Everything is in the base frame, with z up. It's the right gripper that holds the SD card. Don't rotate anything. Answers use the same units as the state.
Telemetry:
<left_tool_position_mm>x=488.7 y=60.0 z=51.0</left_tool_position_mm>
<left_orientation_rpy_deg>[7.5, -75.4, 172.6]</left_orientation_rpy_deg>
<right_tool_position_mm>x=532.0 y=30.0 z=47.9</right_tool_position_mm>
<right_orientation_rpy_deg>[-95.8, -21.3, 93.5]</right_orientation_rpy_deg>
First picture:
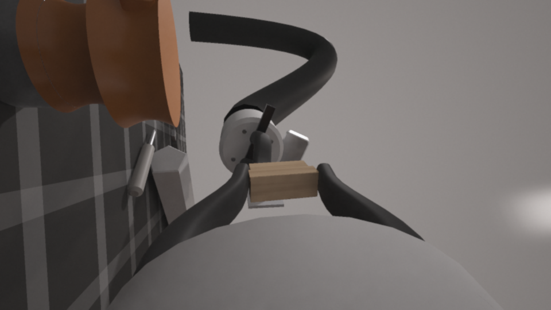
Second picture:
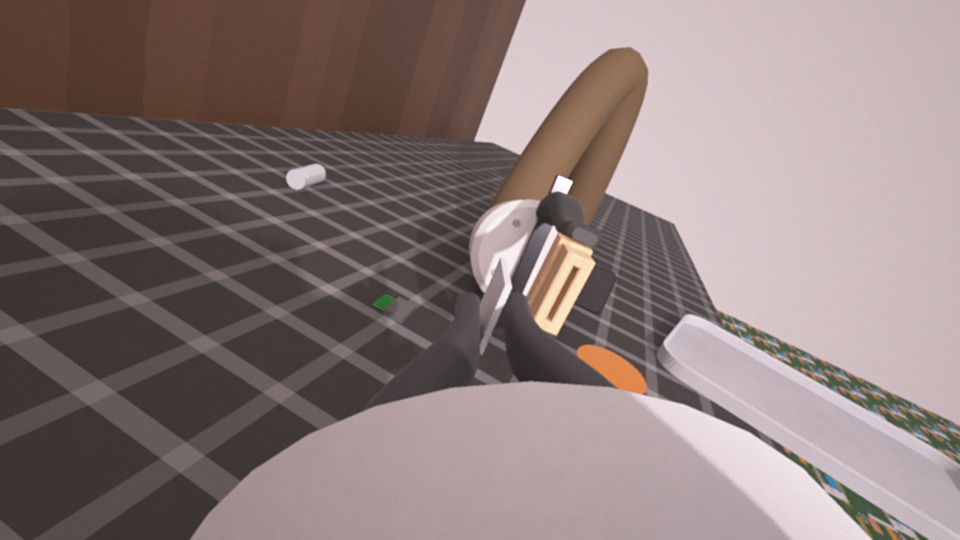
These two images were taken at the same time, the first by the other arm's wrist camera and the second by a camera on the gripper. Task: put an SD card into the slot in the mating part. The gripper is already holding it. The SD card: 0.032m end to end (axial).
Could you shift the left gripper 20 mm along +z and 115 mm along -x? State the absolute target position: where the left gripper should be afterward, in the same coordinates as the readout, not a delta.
x=373.7 y=60.0 z=71.0
